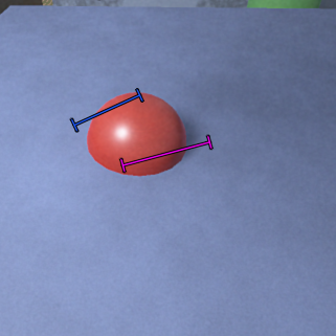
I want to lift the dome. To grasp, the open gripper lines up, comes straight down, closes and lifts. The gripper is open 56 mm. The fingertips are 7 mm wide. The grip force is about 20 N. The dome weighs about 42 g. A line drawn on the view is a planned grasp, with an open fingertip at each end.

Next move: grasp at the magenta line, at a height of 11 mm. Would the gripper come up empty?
Yes
